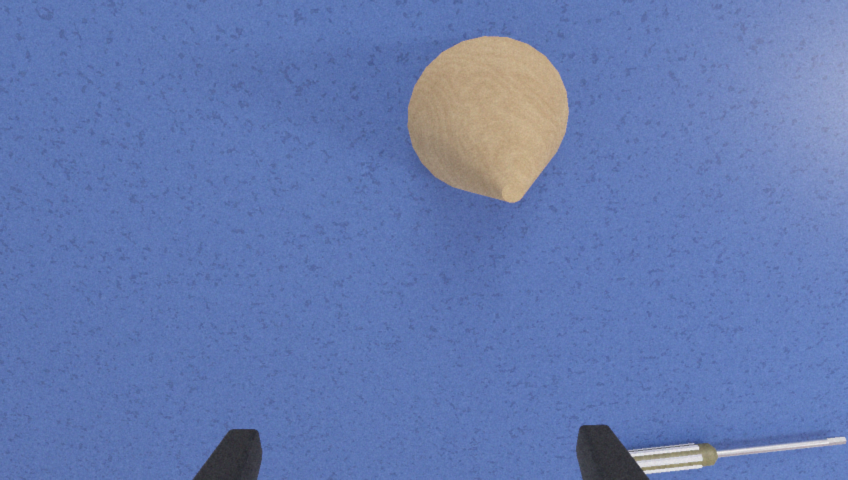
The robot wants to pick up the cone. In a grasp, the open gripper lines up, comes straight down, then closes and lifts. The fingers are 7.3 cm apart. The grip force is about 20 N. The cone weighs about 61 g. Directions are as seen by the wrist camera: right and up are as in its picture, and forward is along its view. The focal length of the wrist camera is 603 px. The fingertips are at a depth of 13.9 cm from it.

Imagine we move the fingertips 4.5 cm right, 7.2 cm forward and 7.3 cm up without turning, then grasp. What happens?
It's held firmly, and lifts cleanly.
